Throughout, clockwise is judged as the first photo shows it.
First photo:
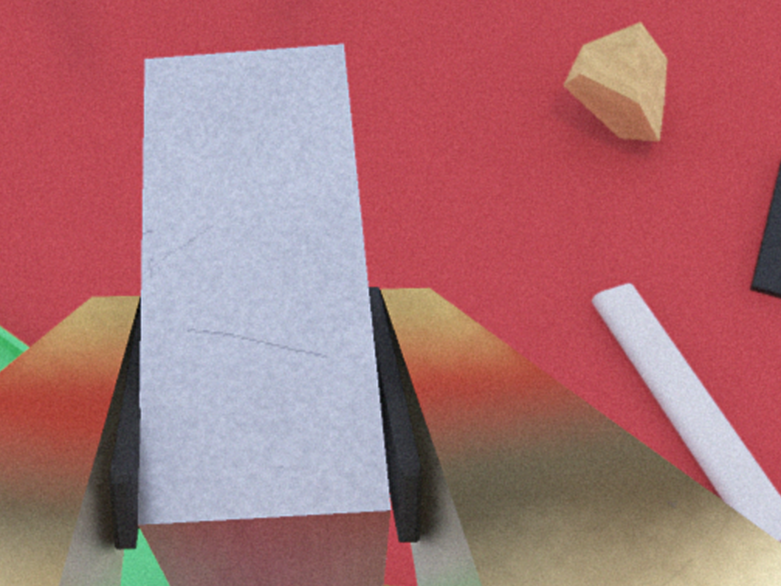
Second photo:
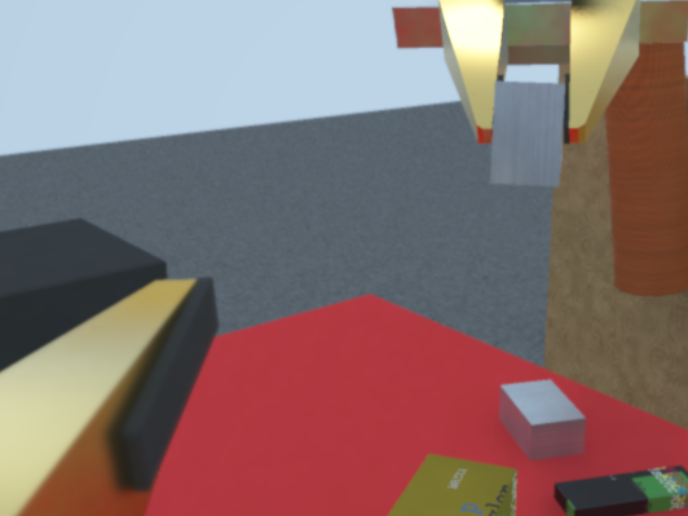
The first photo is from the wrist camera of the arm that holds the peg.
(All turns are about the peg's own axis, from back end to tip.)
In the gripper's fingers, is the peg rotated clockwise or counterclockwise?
Counterclockwise
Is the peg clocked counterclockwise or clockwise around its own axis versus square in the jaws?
Counterclockwise
